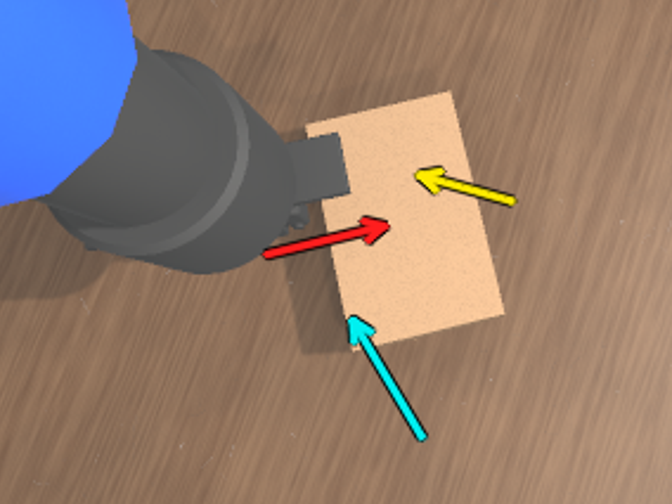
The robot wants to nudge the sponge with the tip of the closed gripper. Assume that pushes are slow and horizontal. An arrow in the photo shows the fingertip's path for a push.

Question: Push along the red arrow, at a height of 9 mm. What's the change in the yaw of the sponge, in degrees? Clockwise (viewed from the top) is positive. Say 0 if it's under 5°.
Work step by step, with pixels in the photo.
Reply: The push goes from [266, 254] to [384, 226].
In the photo, it goes mostly right.
The center of mass is at [406, 222].
The push's line passes through the center of mass.
Pushing right, through the center of mass, slides it with almost no turn.
Answer: 0
